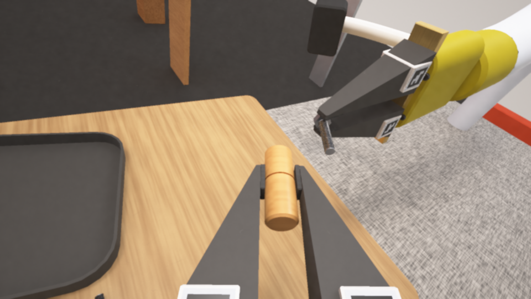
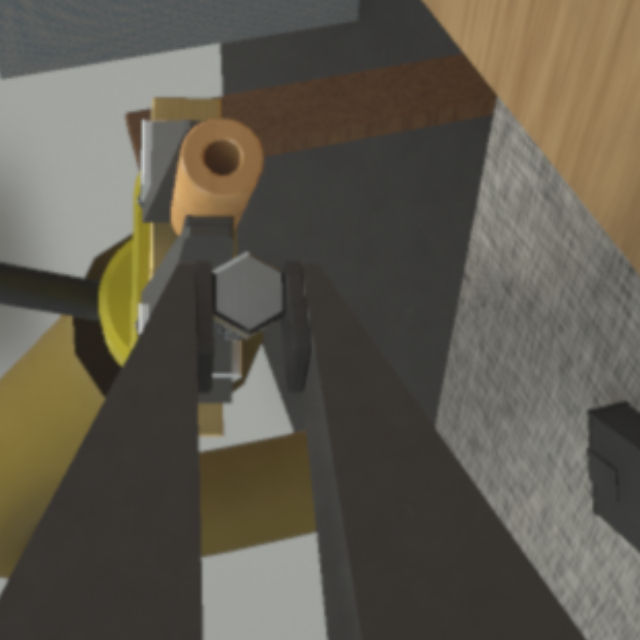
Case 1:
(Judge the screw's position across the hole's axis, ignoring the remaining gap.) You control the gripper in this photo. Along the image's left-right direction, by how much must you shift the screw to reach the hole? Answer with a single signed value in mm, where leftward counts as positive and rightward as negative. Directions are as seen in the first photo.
+27.6 mm
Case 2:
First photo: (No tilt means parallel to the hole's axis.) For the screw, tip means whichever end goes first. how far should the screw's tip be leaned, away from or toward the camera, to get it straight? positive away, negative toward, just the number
-2°
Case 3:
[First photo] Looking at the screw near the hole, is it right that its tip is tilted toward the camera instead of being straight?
No
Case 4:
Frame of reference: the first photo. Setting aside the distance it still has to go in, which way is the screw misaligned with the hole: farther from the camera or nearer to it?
Farther
